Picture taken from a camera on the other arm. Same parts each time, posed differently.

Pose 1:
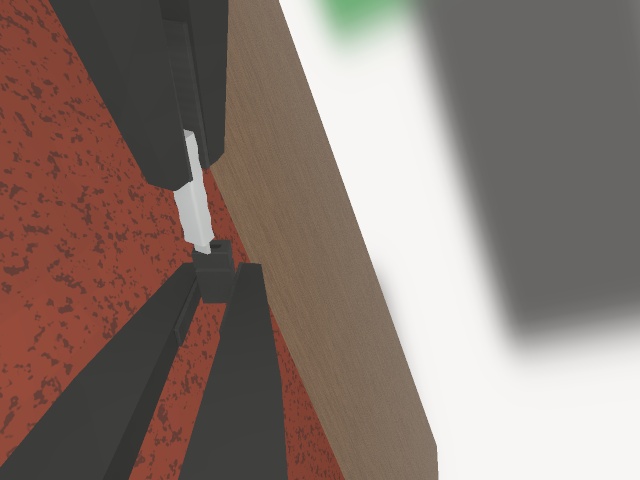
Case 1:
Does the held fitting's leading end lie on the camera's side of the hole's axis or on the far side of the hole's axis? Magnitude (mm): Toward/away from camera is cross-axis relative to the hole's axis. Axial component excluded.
1.9 mm to the camera's side
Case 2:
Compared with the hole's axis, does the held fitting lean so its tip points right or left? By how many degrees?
0°
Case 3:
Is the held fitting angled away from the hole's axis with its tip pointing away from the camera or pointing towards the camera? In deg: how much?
0°
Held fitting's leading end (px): [202, 251]
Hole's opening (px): [211, 245]
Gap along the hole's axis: 0.1 mm

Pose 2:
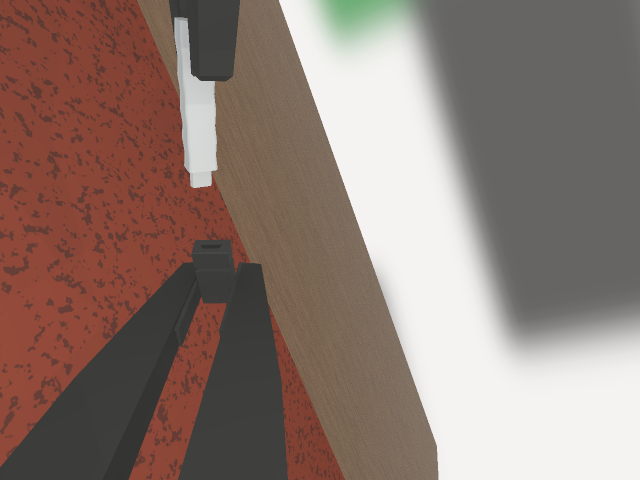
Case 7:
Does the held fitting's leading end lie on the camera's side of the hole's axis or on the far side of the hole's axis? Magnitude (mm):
4.5 mm to the camera's side
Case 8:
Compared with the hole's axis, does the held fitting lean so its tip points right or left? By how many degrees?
7° left
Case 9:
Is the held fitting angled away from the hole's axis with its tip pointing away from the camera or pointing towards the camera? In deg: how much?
6° towards
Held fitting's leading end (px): [201, 186]
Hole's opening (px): [211, 245]
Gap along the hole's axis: 23.8 mm

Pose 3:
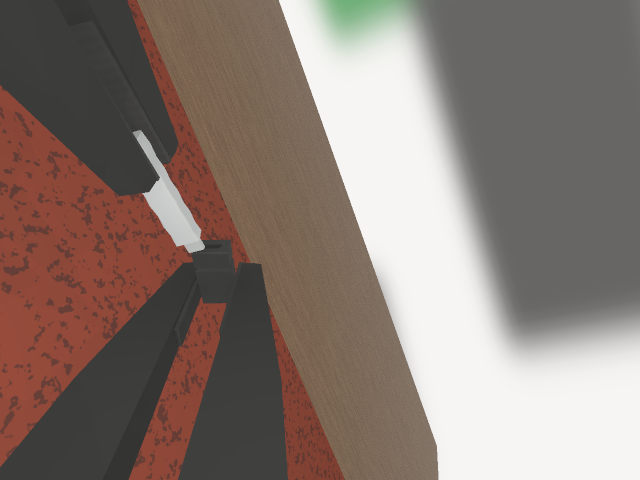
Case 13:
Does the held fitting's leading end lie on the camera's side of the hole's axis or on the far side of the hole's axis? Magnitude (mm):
1.6 mm to the camera's side
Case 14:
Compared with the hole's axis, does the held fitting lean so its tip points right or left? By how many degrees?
15° right
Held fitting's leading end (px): [196, 250]
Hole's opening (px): [211, 245]
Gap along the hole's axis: 0.8 mm

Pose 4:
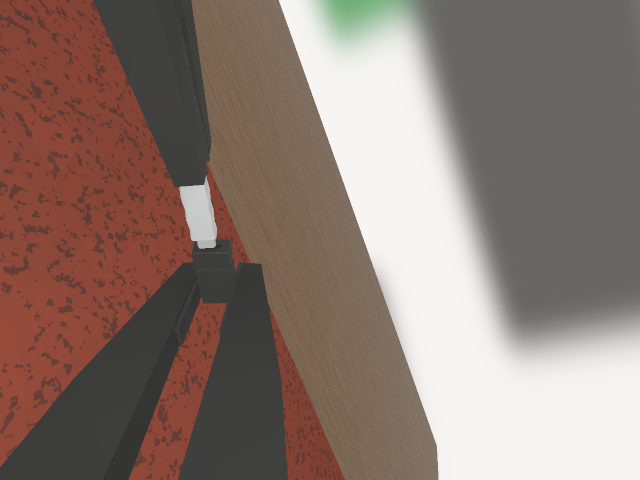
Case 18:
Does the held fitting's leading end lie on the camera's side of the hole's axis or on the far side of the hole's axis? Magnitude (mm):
0.3 mm to the camera's side
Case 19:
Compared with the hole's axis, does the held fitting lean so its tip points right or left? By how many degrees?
0°
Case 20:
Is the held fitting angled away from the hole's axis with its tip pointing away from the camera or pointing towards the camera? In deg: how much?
1° away
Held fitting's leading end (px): [207, 247]
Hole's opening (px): [211, 245]
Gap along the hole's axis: 0.2 mm

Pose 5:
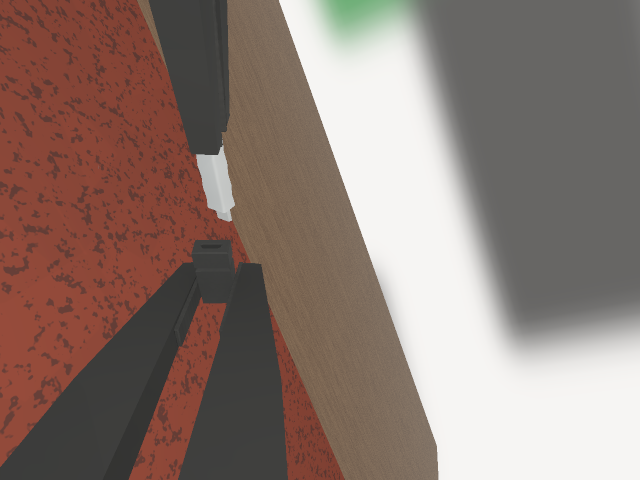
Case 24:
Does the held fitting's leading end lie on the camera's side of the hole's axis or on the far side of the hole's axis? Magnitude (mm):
8.1 mm to the far side
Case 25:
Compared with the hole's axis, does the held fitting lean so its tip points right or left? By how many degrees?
3° right
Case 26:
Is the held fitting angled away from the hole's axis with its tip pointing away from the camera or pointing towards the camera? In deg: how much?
1° towards
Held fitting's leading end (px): [224, 218]
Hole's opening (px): [211, 245]
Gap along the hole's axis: 3.1 mm

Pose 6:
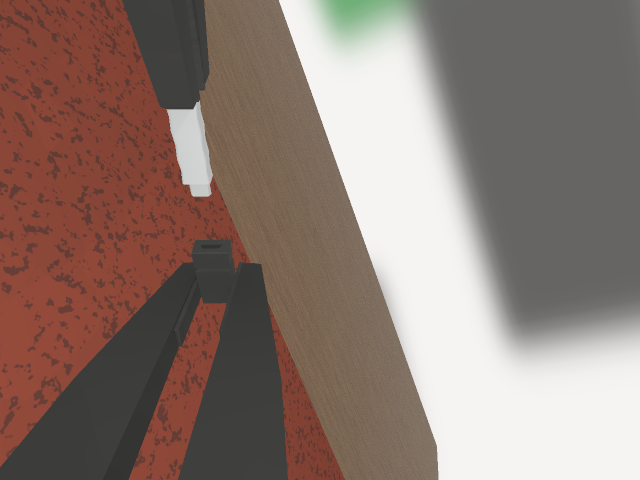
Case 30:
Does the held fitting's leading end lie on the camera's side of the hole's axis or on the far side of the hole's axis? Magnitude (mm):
0.0 mm
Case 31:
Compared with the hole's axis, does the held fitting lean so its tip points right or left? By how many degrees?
0°
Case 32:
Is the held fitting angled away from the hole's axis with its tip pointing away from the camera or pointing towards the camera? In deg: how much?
0°
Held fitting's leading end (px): [201, 195]
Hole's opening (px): [211, 245]
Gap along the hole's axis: 18.2 mm

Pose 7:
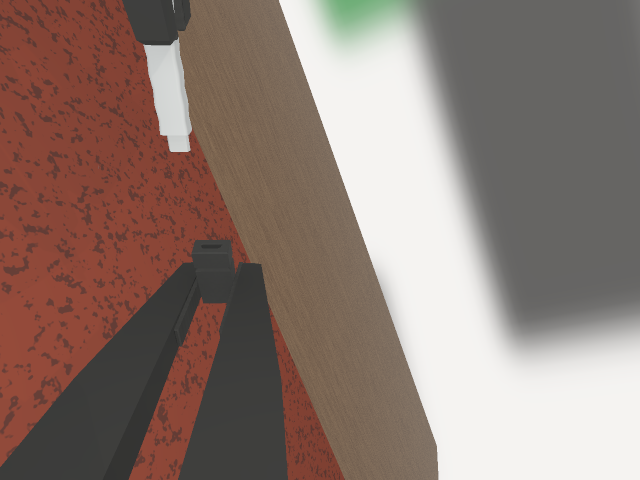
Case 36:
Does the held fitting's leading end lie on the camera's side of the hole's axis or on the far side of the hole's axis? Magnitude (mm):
6.0 mm to the far side
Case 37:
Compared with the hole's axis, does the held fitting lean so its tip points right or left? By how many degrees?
3° left
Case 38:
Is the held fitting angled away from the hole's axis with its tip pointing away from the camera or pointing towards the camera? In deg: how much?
7° towards
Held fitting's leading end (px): [179, 151]
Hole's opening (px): [211, 245]
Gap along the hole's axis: 28.7 mm
